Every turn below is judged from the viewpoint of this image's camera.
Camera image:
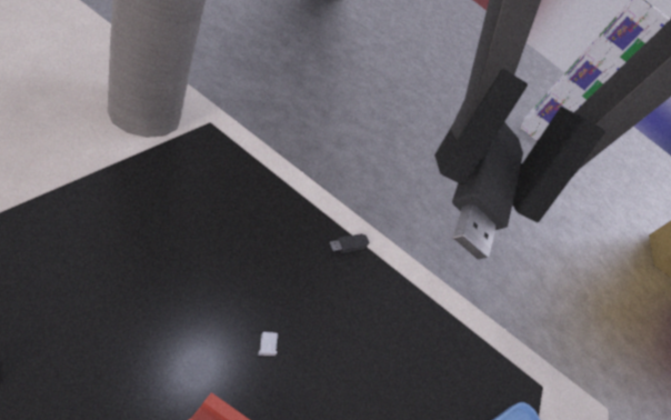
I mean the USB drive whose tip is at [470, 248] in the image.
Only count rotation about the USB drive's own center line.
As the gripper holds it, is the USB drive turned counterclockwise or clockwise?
Clockwise
